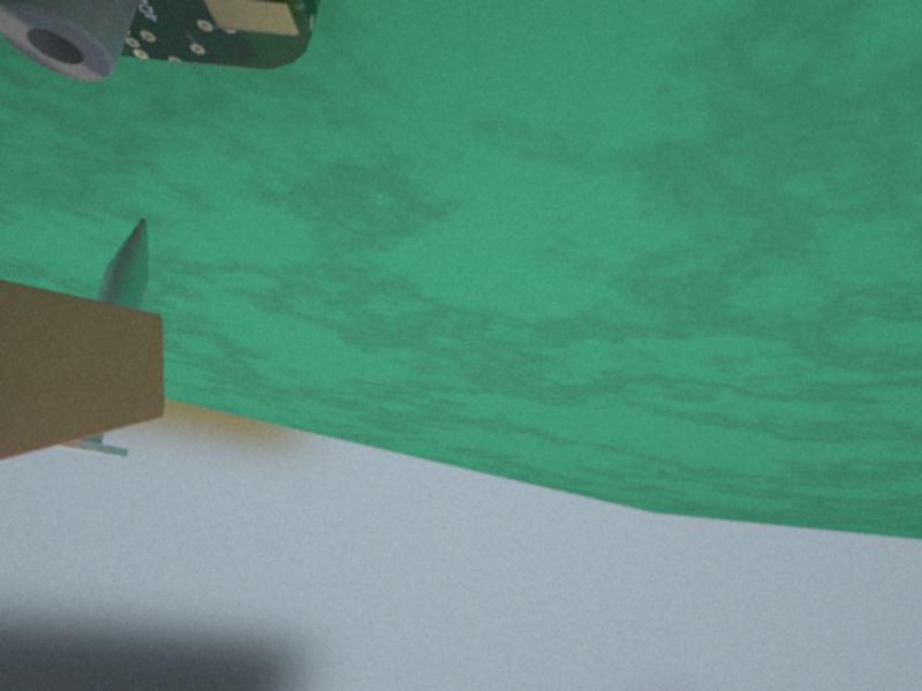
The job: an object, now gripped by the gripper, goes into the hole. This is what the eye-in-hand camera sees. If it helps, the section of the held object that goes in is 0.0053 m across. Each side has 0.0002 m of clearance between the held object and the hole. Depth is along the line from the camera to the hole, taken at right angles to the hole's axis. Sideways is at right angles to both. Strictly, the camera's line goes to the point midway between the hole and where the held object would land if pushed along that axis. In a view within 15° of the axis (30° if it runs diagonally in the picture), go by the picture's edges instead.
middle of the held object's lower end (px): x=144, y=219
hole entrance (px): x=55, y=47
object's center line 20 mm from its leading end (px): x=101, y=360
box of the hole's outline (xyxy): [26, 28, 83, 64]
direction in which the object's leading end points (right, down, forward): [0.14, -0.95, 0.26]
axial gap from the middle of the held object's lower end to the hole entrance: 11.0 mm
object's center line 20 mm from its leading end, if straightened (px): x=99, y=360
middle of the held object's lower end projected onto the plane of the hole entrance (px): x=166, y=148
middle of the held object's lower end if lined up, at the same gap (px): x=23, y=132
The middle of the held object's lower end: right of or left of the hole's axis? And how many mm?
14.6 mm right
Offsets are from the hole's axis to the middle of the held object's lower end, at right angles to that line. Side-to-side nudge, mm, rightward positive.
-14.6 mm
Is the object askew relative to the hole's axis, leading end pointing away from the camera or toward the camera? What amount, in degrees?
0°
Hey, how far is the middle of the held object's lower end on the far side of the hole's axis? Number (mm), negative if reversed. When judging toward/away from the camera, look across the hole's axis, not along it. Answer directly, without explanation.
13.7
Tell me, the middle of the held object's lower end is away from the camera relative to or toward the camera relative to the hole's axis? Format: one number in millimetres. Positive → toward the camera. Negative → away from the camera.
-13.7
